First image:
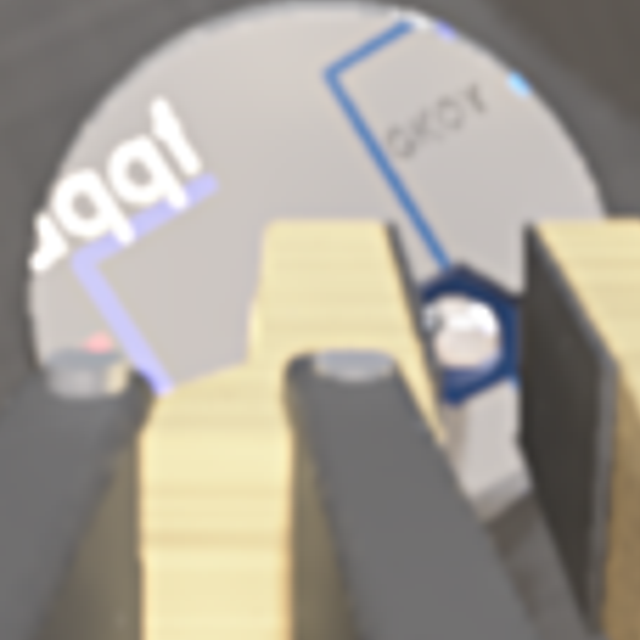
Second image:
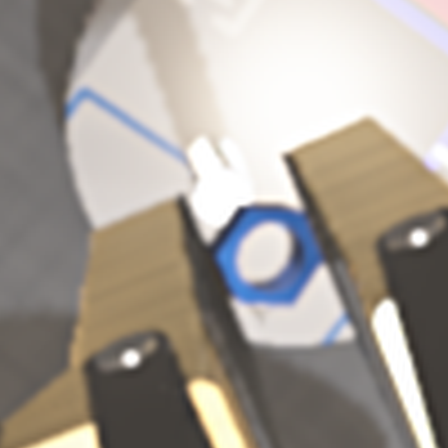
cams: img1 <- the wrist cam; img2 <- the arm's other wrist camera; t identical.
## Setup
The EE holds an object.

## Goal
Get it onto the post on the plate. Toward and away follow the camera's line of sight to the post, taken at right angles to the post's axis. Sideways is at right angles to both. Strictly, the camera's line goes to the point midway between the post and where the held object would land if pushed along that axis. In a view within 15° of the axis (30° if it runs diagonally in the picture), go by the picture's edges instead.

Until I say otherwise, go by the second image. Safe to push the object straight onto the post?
No. Tilt the object's rear end 12° left, pivoting on its leading end. Shift the object 1.7 mm left and 4.3 mm toward the camera. Then guide it straight on.
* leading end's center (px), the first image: (460, 324)
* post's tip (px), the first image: (466, 352)
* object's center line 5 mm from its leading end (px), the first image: (454, 341)
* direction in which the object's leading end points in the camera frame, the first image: [0.20, -0.25, 0.95]
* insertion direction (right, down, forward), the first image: [0.00, -0.26, 0.96]
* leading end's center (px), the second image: (257, 247)
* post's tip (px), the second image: (223, 197)
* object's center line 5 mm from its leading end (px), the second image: (271, 258)
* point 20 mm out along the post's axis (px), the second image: (240, 251)
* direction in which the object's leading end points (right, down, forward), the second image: [-0.19, -0.19, 0.96]
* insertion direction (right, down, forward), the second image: [0.00, -0.26, 0.96]
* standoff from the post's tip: 6.9 mm
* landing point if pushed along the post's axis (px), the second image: (251, 229)
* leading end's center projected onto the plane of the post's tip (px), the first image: (452, 302)
